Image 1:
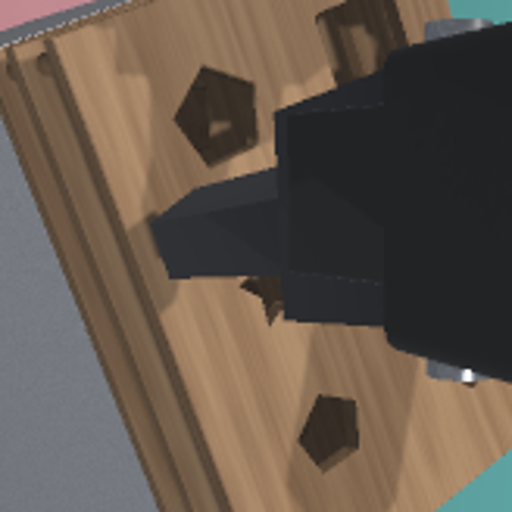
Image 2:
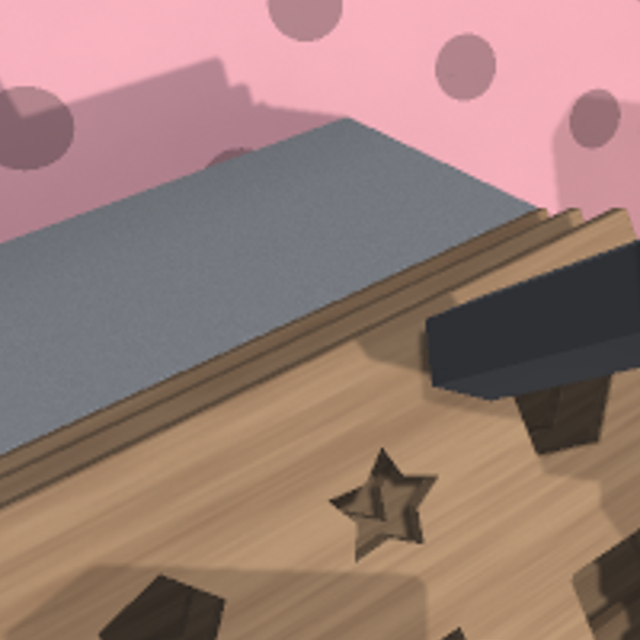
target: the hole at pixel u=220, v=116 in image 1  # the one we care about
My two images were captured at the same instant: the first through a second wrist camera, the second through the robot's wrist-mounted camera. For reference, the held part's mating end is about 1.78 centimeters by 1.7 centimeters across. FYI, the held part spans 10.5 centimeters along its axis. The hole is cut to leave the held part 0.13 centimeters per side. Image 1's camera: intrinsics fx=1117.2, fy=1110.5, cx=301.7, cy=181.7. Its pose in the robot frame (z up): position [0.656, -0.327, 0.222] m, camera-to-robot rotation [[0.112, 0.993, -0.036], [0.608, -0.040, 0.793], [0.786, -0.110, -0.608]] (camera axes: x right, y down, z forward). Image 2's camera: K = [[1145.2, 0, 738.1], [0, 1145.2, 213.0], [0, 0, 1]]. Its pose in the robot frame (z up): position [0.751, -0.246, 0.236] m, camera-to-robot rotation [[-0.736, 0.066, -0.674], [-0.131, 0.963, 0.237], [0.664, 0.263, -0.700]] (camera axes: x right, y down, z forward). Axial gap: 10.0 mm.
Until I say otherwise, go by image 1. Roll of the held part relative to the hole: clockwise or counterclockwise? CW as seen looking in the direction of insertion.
Clockwise
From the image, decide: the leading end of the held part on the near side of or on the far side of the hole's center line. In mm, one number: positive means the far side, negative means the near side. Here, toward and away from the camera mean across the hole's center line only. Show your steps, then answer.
Image 1: tip at (194, 237), hole at (220, 116)
Image 2: tip at (467, 350), hole at (565, 402)
Let g be the gap along the axis, d the offset away from image 1's camera, and s the offset downward in image 1
s ≈ 23.8 mm
In image 1 it looks -7.0 mm out along the axis: 0.54 g + 0.84 d - 0.08 s = -7.0
In image 2 it looks -4.0 mm across the axis (down is positive): 0.94 d + 0.33 s = -4.0
Solving: g = 10.2 mm, d = -12.6 mm
Final answer: -12.6
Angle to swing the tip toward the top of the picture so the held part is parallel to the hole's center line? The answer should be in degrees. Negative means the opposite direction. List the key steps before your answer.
Tip at (194, 237)
30 mm back along its center line: (251, 230)
If it were straight, that would be at (288, 245)
The difference has a component of 16.5 px toward the top of the picture
At about 5.98 px/mm, that's 16.5 / 5.98 = 2.8 mm
Its rear end leans asin(2.8 / 30) = 5° that way, so its tip points toward the bottom of the picture
Final answer: 5
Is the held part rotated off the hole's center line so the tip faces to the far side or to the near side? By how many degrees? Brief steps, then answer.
If it were straight, the held part would be seen about 32° from end-on
It's seen about 18° from end-on
Its rear end leans 32 - 18 = 14° to the near side, so its tip points to the far side
Final answer: 14 degrees to the far side
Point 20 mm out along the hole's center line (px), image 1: (278, 111)
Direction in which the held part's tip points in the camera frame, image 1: [-0.40, 0.09, 0.91]
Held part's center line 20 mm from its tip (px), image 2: (529, 331)
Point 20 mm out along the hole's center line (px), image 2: (620, 417)
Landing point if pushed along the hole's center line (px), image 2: (443, 344)
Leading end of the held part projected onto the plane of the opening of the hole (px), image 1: (167, 235)
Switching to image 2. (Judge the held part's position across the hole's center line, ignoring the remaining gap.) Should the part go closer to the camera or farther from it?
Farther
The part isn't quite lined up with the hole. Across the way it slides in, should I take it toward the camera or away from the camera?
away
